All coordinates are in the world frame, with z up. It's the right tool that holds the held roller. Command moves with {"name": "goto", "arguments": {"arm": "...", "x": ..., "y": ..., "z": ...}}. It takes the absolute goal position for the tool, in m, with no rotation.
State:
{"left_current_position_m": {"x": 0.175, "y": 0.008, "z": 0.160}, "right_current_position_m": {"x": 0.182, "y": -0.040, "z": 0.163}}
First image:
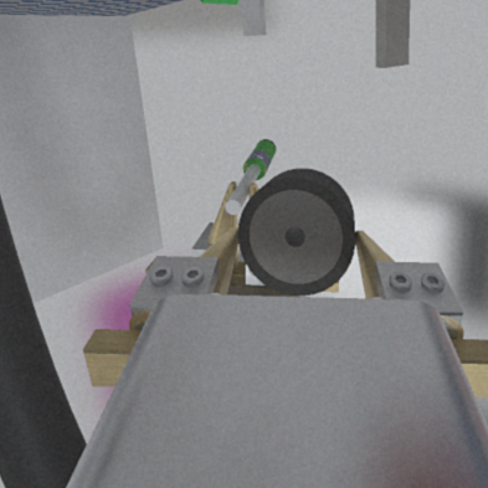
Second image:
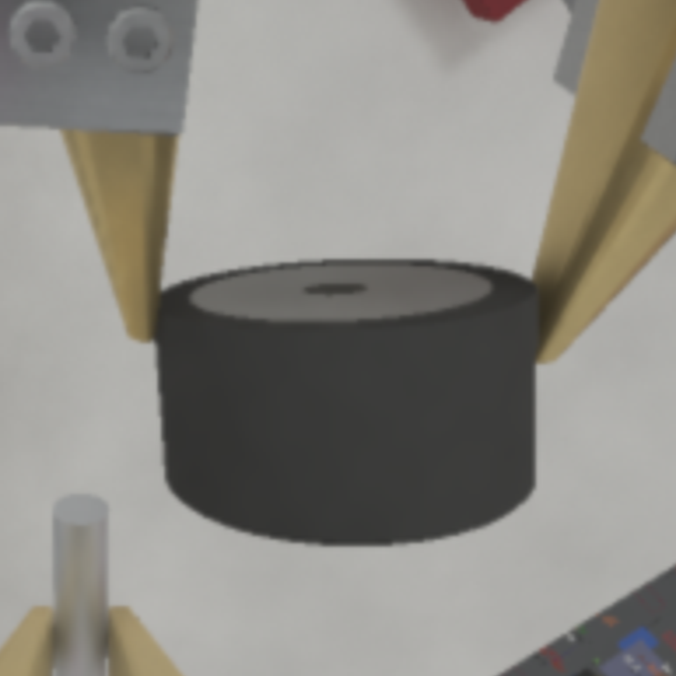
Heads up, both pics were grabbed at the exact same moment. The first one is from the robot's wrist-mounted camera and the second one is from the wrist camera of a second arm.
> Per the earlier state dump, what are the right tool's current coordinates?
{"x": 0.182, "y": -0.040, "z": 0.163}
